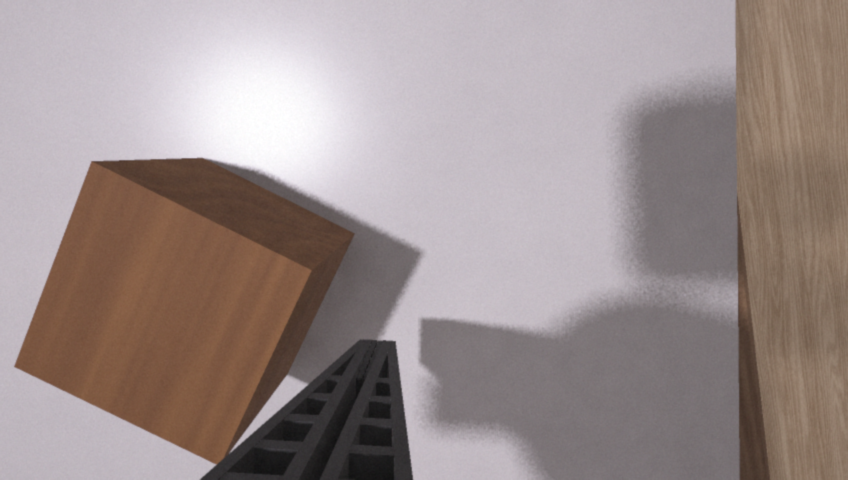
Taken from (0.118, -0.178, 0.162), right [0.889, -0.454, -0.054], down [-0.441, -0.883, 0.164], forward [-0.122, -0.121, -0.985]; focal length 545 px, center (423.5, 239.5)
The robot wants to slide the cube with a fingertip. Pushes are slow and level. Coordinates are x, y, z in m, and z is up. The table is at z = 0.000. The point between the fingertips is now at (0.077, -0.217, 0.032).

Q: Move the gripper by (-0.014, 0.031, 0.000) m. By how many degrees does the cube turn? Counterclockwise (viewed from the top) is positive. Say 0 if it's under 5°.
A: 23

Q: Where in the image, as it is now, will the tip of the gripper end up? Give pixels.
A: (270, 285)

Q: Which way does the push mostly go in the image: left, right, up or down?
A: left

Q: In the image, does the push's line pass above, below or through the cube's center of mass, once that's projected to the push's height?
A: Above it
